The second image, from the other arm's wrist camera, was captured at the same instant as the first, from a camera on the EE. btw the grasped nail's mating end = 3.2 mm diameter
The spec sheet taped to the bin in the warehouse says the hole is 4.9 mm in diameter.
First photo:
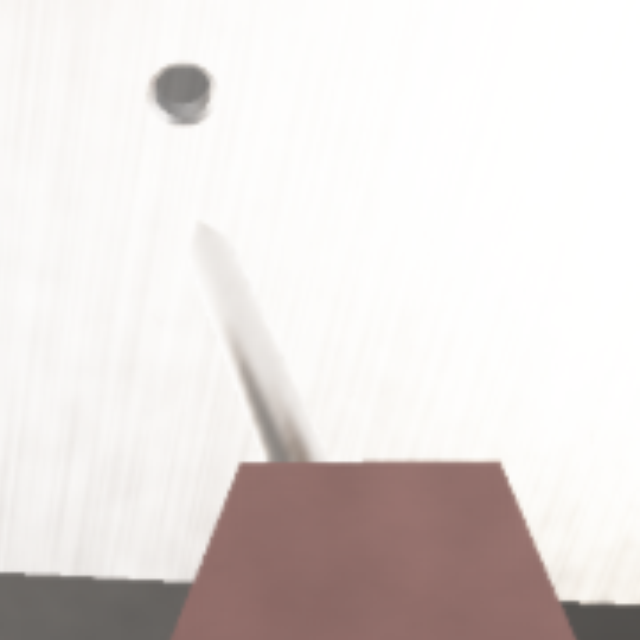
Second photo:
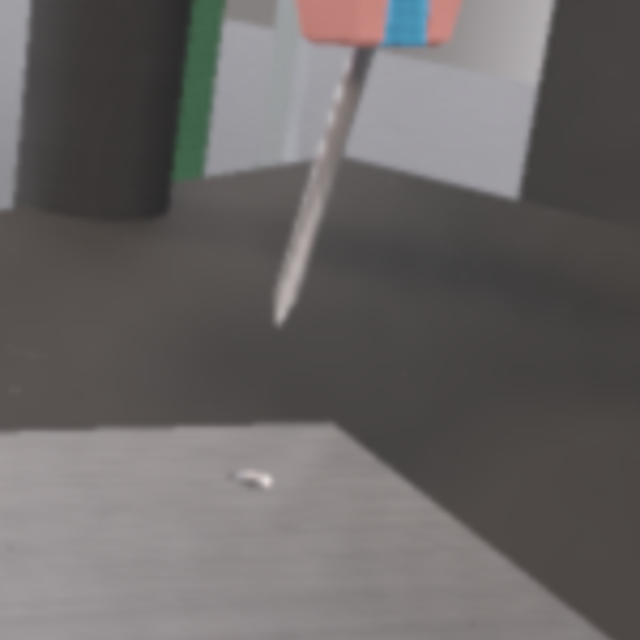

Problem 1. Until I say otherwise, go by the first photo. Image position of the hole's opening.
[183, 94]
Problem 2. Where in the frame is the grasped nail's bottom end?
[198, 222]
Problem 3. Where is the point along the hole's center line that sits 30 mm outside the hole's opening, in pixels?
[196, 295]
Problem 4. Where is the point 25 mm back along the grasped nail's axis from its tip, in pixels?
[281, 424]
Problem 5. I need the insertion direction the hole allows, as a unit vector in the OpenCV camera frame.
[-0.14, -0.51, 0.85]
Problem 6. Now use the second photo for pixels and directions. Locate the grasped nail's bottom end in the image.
[277, 325]
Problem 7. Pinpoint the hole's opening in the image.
[249, 479]
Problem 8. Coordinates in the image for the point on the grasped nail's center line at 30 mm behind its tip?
[344, 106]
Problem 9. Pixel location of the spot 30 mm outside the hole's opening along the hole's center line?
[279, 265]
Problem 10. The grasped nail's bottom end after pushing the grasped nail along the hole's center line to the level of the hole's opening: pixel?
[255, 480]
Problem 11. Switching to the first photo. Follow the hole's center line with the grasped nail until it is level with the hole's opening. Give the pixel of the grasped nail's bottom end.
[188, 87]
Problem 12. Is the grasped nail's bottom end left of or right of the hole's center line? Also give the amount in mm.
Right, 0.5 mm
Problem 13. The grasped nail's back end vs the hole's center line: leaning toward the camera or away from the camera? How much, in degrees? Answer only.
Toward, 5 deg
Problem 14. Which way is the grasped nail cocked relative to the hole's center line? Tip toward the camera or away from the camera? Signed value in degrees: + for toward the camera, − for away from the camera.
-5
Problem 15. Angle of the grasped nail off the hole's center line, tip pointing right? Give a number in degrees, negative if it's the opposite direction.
-8
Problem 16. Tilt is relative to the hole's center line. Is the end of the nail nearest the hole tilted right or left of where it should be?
left
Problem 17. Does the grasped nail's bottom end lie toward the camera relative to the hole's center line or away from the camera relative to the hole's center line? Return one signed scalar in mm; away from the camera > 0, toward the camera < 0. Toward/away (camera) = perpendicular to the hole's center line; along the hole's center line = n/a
-0.6
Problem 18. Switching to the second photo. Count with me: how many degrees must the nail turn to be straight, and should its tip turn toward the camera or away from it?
3 degrees, toward the camera.
